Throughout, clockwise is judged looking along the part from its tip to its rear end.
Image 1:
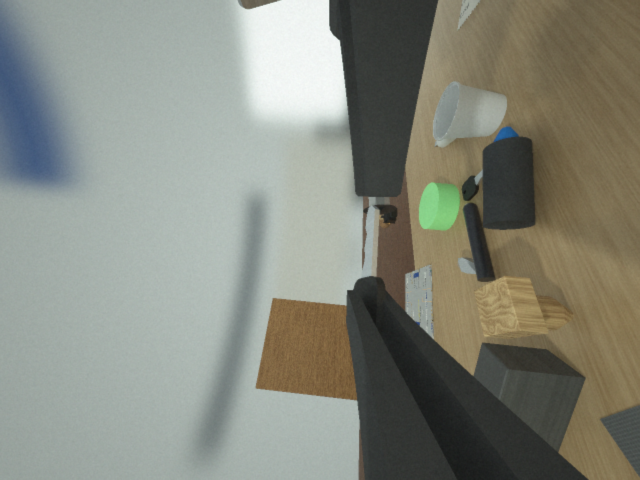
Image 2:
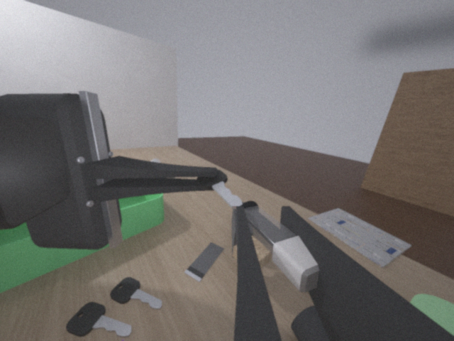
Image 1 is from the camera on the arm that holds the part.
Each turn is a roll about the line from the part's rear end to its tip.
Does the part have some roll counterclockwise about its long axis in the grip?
yes
